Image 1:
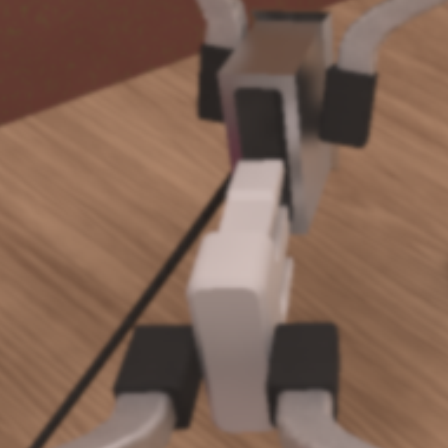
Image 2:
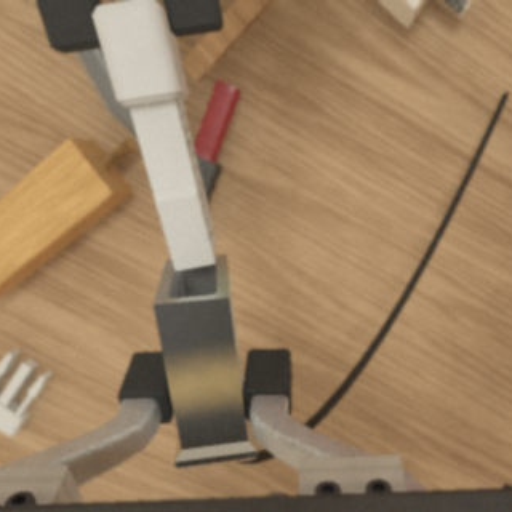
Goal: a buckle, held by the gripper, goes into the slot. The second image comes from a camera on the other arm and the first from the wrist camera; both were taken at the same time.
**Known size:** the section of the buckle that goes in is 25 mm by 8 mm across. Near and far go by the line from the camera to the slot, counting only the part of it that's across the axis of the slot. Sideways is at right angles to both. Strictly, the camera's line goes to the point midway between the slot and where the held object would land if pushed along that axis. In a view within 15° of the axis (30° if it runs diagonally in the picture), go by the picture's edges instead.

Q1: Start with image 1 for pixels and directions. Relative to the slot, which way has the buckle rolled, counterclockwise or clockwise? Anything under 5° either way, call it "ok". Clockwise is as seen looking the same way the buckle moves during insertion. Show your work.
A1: Across its tip, its midline runs from (245, 217) to (288, 217)
Matched to the slot, that would run from (245, 217) to (288, 217)
So it's rolled about 0°
=> ok
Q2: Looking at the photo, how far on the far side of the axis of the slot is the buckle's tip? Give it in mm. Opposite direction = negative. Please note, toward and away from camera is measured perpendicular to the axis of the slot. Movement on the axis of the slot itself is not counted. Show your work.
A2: Image 1: tip at (266, 217), slot at (265, 158)
Image 2: tip at (197, 254), slot at (194, 276)
Let g be the gap along the axis, d the offset away from image 1's camera, and s the offset to the right in image 1
s ≈ 4.6 mm
In image 1 it looks 9.3 mm out along the axis: 0.46 g + 0.88 d - 0.03 s = 9.3
In image 2 it looks 4.5 mm out along the axis: 0.96 g + 0.23 d + 0.15 s = 4.5
Solving: g = 1.6 mm, d = 9.9 mm
=> 9.9
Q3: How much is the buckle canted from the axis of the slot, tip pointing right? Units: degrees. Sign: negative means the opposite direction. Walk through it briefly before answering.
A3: Tip at (266, 217)
30 mm back along its center line: (247, 311)
If it were straight, that would be at (227, 307)
The difference has a component of 20.0 px right
At about 6.47 px/mm, that's 20.0 / 6.47 = 3.1 mm
Its rear end leans asin(3.1 / 30) = 6° that way, so its tip points left
=> -6
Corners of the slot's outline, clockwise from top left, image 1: (232, 86), (282, 88), (294, 224), (249, 222)
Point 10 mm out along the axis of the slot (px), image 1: (252, 183)
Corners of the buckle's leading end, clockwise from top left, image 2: (181, 246), (216, 239), (215, 263), (175, 271)
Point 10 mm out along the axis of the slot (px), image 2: (186, 224)
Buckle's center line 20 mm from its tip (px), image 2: (171, 153)
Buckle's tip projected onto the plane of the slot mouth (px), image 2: (198, 261)
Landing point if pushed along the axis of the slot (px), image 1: (268, 213)
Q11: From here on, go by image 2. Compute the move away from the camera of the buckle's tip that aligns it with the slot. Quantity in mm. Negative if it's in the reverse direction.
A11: -10.8
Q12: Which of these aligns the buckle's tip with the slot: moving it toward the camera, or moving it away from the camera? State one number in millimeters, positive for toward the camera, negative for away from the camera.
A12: 10.8
